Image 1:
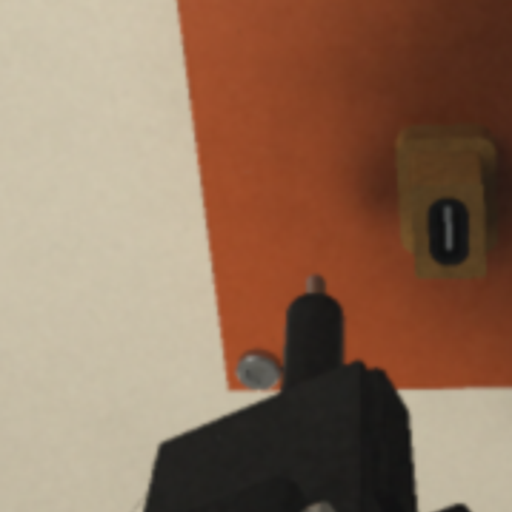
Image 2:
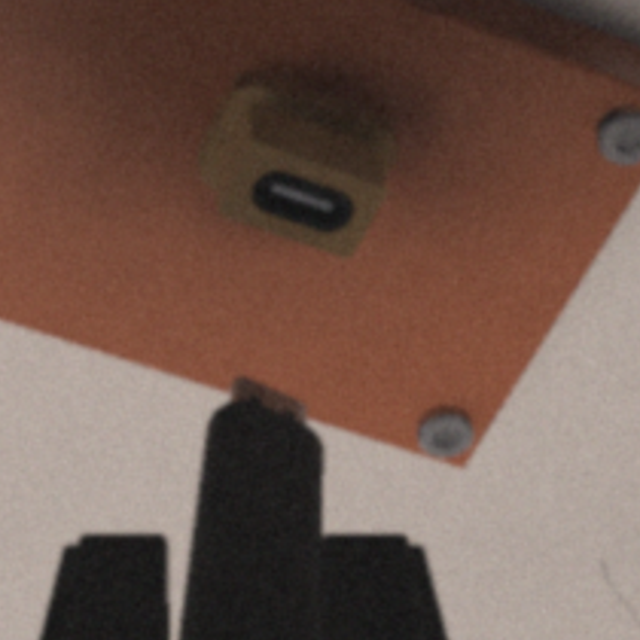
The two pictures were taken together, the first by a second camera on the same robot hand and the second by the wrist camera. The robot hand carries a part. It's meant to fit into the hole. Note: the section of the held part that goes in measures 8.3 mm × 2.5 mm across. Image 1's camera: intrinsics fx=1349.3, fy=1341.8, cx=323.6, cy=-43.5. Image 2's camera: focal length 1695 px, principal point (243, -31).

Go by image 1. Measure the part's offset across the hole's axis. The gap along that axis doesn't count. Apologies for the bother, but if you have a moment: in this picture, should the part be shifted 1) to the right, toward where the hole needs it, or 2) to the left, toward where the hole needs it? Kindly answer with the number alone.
1
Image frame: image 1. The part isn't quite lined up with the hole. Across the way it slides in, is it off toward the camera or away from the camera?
away
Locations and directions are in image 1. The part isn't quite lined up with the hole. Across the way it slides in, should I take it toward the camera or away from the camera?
toward
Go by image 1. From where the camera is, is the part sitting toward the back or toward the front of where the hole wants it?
back
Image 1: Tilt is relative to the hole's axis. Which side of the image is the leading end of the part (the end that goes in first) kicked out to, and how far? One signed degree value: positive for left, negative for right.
3°
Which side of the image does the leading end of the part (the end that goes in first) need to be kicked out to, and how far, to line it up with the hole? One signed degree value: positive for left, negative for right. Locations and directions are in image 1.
-3°
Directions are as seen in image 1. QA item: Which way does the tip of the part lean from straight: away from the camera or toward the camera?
The tip leans 7° away from the camera.
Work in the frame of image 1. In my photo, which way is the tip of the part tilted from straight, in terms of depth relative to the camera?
Away from the camera
